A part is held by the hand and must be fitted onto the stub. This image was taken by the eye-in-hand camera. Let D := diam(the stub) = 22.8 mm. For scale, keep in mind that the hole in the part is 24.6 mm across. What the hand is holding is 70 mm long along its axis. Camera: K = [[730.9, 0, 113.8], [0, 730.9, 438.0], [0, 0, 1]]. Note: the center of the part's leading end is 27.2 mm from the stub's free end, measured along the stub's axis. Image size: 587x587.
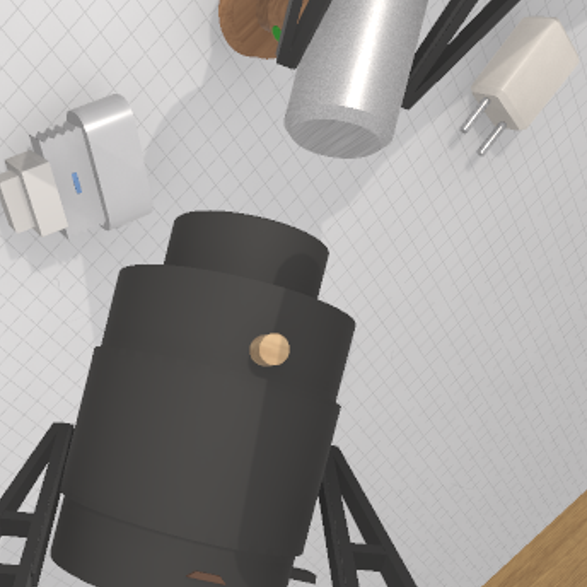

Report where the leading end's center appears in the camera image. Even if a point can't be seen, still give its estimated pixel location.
(250, 238)
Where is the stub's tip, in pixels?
(334, 139)
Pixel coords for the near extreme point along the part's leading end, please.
(252, 214)
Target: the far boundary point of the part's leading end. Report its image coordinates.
(248, 257)
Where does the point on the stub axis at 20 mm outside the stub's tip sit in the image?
(311, 232)
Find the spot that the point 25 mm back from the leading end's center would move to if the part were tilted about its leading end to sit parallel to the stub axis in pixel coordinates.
(219, 361)
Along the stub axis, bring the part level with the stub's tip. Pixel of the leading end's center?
(284, 102)
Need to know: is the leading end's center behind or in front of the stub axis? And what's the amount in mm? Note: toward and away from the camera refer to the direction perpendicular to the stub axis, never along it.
13.1 mm in front
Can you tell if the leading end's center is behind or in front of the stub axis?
In front
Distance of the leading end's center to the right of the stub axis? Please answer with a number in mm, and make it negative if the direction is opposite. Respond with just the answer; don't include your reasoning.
-11.6
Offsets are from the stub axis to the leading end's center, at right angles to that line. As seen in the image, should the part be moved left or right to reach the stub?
Right
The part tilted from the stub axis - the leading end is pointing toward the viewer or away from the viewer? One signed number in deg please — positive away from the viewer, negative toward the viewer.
0
